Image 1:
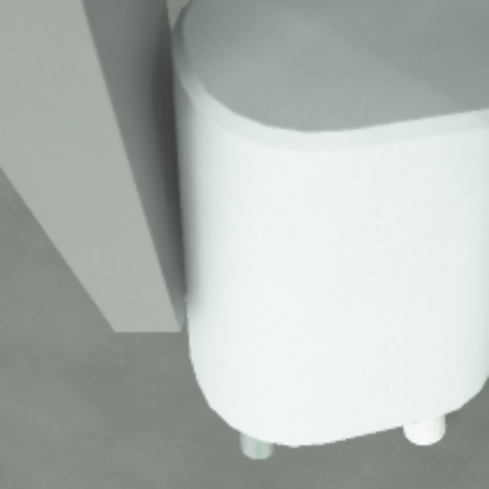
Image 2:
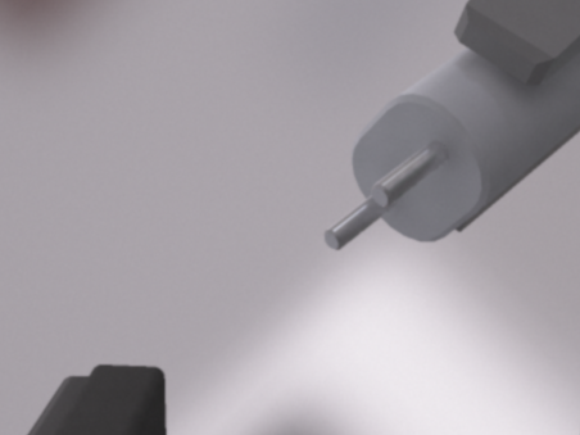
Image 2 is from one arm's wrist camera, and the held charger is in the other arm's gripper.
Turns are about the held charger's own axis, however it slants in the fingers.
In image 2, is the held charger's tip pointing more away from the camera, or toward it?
Toward
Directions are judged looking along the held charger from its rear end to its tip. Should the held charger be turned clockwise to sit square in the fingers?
Yes
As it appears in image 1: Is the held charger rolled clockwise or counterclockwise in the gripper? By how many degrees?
Counterclockwise, 18°
